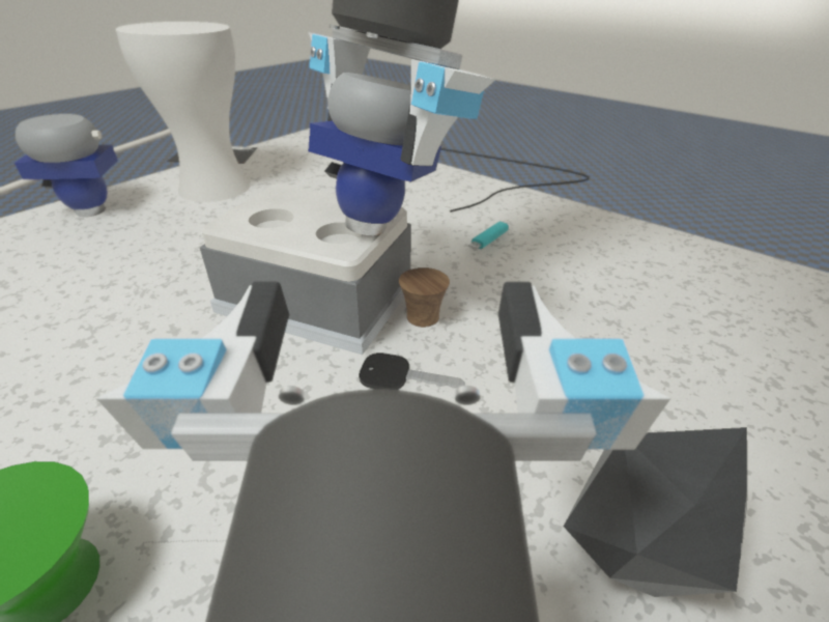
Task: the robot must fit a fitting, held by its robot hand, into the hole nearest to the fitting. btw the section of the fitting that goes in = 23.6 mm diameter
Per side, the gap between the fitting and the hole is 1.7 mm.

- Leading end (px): (364, 228)
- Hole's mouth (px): (339, 232)
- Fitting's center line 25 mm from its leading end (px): (371, 185)
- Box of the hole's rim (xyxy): [315, 222, 362, 243]
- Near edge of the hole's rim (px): (339, 243)
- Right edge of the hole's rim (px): (362, 231)
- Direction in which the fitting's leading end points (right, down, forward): [-0.20, 0.85, 0.49]
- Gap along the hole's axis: 2.9 mm
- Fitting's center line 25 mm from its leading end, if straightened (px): (362, 186)
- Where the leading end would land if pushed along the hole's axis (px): (365, 232)
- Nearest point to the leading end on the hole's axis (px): (338, 227)
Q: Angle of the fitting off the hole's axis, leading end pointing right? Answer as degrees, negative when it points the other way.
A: -11
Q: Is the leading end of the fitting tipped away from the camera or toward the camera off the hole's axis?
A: Toward
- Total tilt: 13 degrees
